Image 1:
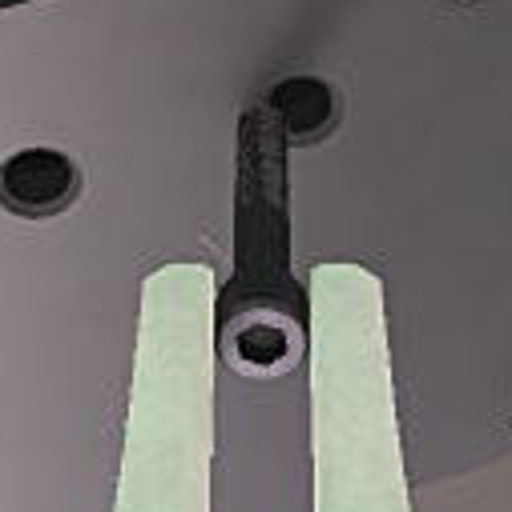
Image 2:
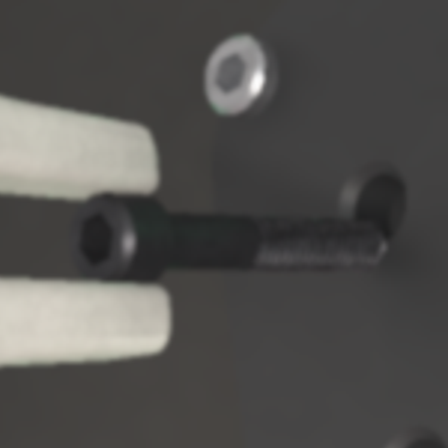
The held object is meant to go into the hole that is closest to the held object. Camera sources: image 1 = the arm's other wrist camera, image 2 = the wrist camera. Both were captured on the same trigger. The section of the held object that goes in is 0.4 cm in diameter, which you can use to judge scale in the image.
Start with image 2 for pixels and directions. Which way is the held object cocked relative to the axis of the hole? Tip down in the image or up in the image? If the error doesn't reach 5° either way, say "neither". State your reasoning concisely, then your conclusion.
Tip at (366, 245)
20 mm back along its center line: (145, 240)
If it were straight, that would be at (153, 192)
The difference has a component of 48.7 px down in the image
At about 15.29 px/mm, that's 48.7 / 15.29 = 3.2 mm
Its rear end leans asin(3.2 / 20) = 9° that way, so its tip points up in the image
So: up
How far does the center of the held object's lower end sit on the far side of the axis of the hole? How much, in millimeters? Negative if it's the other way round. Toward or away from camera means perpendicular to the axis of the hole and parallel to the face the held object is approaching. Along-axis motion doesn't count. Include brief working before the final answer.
Image 2: tip at (366, 245), hole at (372, 205)
Image 1: tip at (262, 125), hole at (302, 111)
Let g be the gap along the axis, d the offset away from image 2's camera, and s the offset downward in image 2
s ≈ 3.0 mm
In image 2 it looks -0.4 mm out along the axis: 0.7 g + 0.71 d - 0.01 s = -0.4
In image 1 it looks 0.1 mm out along the axis: 0.61 g - 0.66 d - 0.44 s = 0.1
Solving: g = 0.9 mm, d = -1.4 mm
So: -1.4
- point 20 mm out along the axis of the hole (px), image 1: (356, 292)
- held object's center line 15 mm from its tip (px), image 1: (262, 252)
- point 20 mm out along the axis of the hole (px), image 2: (162, 147)
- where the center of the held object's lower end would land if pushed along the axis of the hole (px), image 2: (374, 247)
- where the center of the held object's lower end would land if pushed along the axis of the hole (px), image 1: (260, 118)
